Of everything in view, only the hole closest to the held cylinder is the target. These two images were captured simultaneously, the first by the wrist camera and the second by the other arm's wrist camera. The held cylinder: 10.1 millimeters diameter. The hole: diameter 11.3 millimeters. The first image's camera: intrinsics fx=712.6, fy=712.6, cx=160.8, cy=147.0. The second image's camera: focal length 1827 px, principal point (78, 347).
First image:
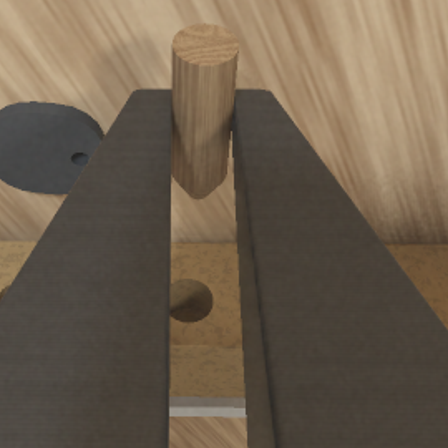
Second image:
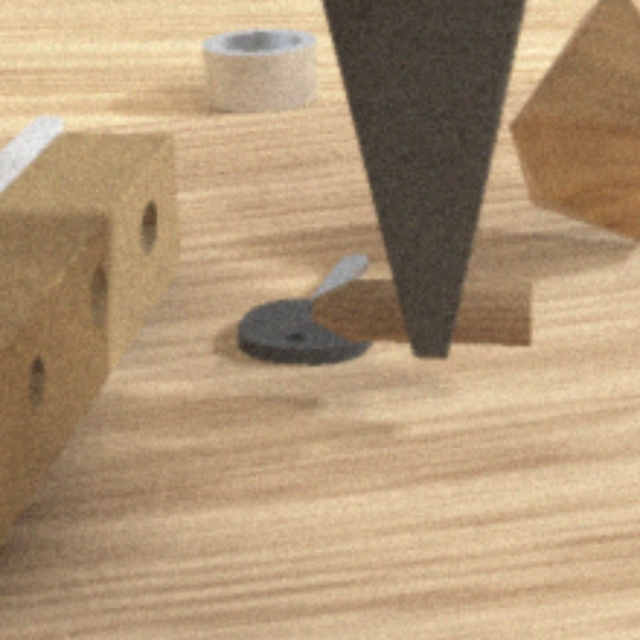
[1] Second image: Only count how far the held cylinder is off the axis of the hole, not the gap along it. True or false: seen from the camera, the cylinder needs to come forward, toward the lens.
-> False

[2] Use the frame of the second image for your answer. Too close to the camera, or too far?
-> Too close.

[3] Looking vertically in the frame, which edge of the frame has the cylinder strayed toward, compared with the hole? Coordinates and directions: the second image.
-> The bottom edge

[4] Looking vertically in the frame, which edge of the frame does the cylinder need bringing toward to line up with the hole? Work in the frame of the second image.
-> The top edge

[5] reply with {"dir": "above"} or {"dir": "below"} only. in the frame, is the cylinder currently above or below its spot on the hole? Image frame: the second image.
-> {"dir": "below"}
